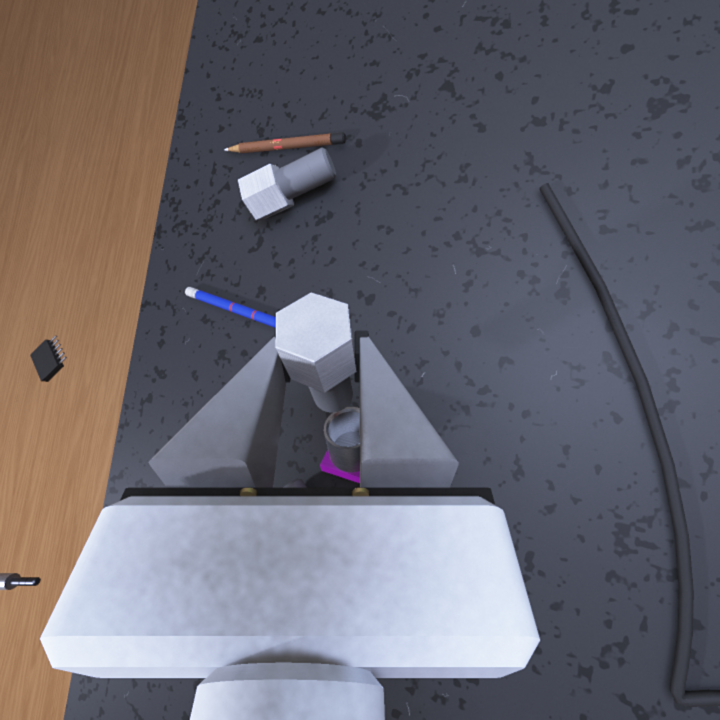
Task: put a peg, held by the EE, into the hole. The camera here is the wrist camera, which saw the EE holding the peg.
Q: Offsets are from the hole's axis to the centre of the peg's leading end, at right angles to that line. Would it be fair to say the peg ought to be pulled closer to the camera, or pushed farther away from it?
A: pulled
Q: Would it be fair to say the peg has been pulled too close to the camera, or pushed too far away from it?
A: pushed
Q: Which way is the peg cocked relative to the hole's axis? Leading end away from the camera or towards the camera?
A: away
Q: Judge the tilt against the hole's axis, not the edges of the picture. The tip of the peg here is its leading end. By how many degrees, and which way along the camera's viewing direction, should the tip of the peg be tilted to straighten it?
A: 17° toward the camera
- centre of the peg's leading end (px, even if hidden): (333, 395)
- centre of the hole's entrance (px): (349, 426)
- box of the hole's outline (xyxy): [328, 410, 370, 444]
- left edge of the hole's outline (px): (328, 430)
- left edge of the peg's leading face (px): (317, 398)
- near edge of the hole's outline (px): (352, 444)
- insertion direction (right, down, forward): [0.08, 0.73, 0.68]
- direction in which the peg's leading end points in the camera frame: [0.07, 0.50, 0.86]
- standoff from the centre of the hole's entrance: 26.9 mm
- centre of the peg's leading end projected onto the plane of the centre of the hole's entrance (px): (339, 425)
